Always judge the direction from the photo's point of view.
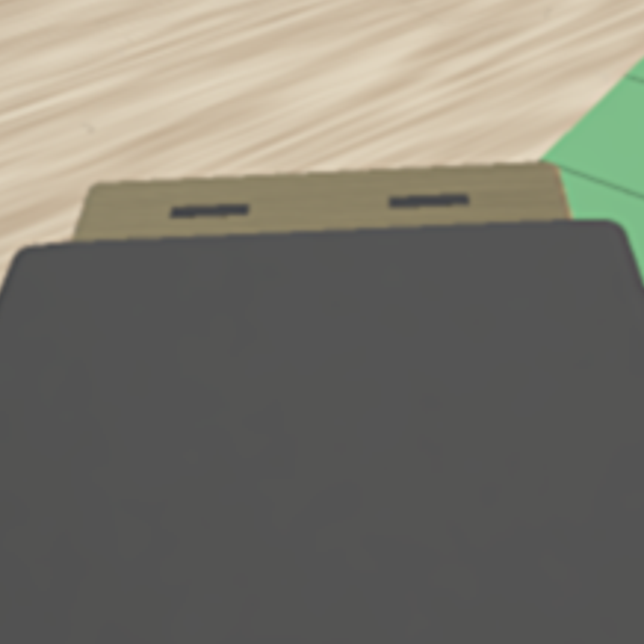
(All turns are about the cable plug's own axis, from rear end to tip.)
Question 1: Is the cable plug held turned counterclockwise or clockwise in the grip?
counterclockwise
